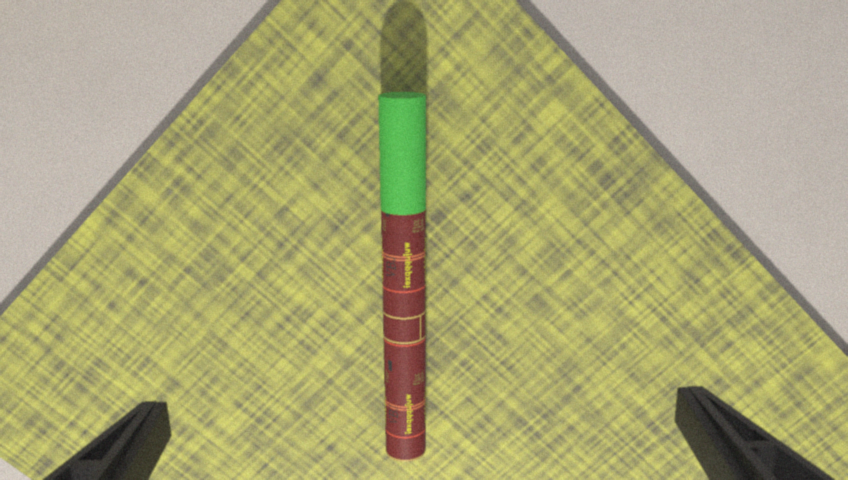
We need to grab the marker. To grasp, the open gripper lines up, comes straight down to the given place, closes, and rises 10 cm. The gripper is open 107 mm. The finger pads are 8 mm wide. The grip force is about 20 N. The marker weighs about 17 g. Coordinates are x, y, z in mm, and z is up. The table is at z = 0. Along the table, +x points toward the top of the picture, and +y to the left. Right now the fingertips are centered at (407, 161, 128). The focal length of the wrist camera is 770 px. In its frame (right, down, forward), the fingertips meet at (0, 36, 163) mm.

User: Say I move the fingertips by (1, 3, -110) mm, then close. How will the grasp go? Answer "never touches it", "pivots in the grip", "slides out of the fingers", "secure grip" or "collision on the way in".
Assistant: never touches it

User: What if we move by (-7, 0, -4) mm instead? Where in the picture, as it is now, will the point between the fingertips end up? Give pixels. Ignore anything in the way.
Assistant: (422, 426)

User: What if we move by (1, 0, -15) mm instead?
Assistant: (422, 372)

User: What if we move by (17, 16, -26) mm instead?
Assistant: (356, 291)

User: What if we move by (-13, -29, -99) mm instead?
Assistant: (503, 288)

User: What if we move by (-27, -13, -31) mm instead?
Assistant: (472, 439)

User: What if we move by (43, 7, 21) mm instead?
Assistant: (383, 254)

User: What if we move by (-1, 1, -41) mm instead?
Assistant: (417, 332)
